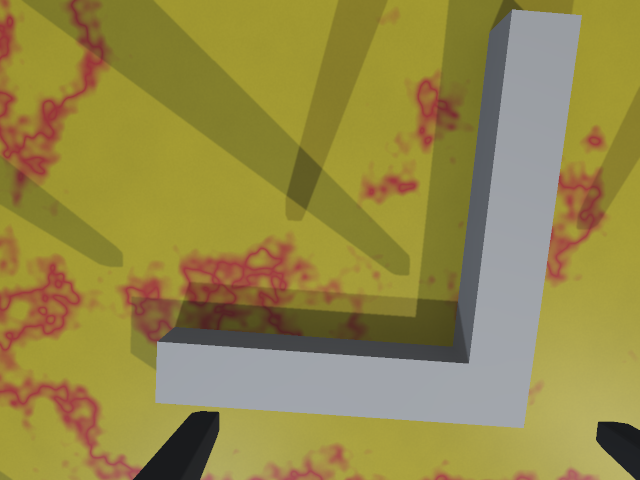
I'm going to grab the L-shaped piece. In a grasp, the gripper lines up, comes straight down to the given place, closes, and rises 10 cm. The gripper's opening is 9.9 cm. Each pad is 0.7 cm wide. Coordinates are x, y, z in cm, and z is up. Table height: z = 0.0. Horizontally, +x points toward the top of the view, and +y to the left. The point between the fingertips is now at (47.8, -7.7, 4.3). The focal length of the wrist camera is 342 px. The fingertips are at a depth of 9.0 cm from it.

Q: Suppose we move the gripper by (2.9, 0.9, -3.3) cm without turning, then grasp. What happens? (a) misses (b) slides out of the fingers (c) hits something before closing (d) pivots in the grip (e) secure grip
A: c

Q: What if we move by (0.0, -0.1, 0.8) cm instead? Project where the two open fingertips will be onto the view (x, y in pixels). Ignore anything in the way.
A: (214, 441) and (626, 452)

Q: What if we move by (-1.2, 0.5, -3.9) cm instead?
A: (235, 387) and (497, 394)

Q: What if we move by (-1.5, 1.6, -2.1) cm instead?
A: (189, 424) and (493, 431)
